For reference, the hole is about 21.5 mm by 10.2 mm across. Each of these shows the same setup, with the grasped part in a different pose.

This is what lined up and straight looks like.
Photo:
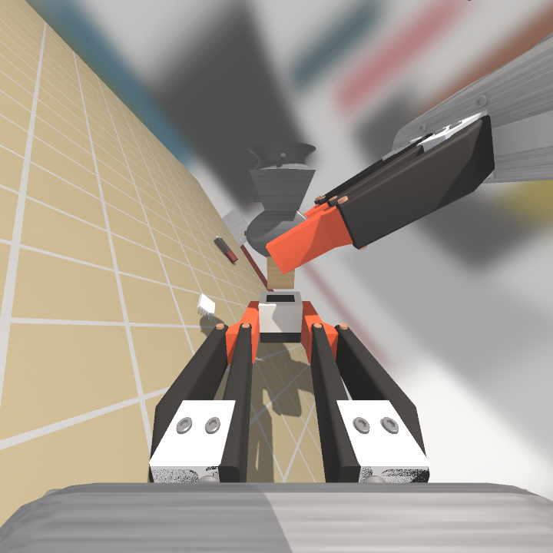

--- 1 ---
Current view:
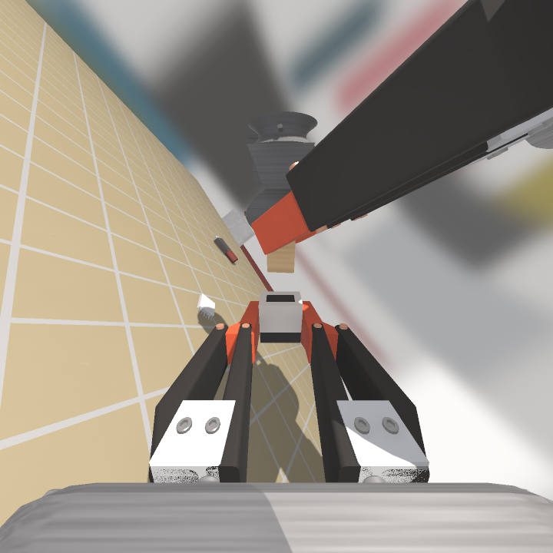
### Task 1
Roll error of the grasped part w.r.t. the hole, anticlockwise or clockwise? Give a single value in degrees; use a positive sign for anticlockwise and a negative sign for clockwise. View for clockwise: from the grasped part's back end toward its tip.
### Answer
-6
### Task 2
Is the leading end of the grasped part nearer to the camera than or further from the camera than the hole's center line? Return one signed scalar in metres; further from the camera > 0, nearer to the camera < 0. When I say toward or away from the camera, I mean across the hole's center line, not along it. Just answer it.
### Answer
0.0030
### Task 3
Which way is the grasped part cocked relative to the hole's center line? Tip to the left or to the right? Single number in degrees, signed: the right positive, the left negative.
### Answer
0
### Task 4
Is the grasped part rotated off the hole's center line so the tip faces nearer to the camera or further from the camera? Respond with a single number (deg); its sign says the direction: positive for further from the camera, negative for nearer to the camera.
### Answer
0
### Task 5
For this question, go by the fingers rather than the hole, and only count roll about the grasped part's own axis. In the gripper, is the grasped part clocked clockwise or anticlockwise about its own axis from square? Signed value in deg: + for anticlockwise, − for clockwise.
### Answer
32

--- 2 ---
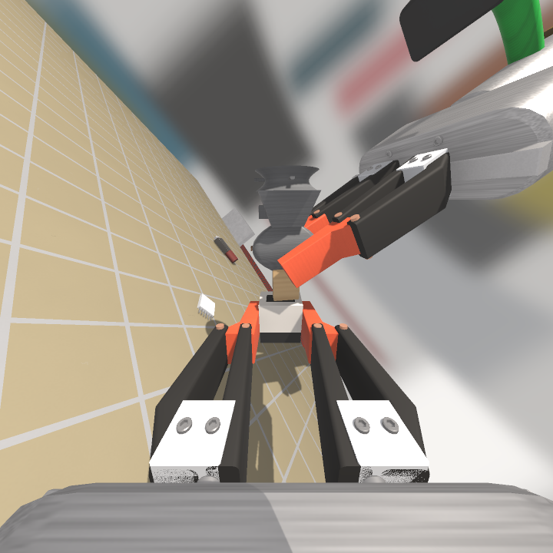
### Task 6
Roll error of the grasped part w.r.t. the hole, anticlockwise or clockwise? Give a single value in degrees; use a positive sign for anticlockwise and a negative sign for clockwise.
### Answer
6
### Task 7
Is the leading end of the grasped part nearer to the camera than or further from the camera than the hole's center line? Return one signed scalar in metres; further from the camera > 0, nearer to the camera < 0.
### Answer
0.0003
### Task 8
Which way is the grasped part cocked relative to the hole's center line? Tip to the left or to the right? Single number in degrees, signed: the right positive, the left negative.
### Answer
1
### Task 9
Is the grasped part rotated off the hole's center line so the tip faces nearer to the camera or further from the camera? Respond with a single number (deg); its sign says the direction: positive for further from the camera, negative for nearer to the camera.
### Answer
-1
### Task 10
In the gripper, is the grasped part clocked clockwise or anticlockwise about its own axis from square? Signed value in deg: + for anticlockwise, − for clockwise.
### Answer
-10
